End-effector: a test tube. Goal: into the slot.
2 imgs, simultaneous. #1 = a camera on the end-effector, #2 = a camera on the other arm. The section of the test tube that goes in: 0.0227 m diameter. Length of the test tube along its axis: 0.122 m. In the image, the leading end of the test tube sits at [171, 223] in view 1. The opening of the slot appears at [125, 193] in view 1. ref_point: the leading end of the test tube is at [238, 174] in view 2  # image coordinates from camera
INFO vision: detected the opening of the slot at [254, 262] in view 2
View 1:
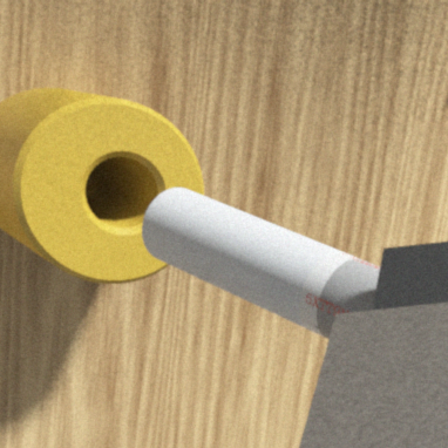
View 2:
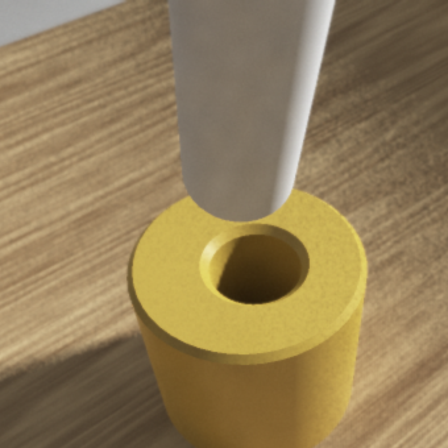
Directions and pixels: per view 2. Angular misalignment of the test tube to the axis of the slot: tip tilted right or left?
left

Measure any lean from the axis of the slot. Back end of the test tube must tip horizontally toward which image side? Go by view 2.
Left

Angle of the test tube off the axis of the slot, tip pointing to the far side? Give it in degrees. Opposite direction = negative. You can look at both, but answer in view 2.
18

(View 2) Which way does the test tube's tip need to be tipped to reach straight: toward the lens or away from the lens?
Toward the lens, by 18°.

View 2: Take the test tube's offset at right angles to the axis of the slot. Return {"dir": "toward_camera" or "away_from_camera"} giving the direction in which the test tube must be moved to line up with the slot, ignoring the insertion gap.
{"dir": "away_from_camera"}

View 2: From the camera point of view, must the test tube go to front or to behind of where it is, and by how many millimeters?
To behind, 3.8 mm
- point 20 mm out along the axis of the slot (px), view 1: [150, 203]
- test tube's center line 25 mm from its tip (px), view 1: [232, 250]
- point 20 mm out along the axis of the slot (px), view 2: [250, 203]
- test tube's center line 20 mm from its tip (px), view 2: [242, 115]
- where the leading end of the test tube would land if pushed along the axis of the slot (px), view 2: [247, 275]
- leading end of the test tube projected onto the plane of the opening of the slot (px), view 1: [130, 206]

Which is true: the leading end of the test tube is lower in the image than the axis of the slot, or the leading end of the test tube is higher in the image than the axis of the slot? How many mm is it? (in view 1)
3.1 mm lower

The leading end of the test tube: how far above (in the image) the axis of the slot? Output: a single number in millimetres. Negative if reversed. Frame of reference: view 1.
-3.1
